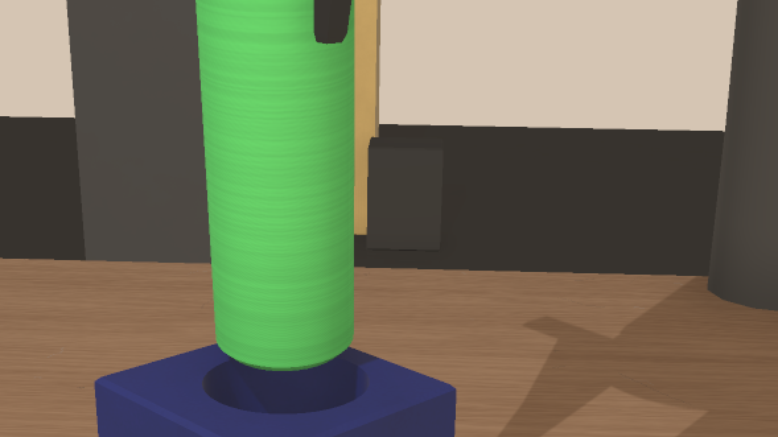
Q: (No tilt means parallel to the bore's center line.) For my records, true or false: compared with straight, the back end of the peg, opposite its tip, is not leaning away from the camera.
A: True
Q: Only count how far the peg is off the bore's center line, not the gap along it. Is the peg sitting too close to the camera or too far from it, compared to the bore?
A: Too far
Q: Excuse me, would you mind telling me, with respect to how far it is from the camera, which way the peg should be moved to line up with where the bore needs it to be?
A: Nearer the camera
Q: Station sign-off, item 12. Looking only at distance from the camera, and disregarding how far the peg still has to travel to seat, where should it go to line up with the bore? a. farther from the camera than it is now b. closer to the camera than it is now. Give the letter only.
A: b
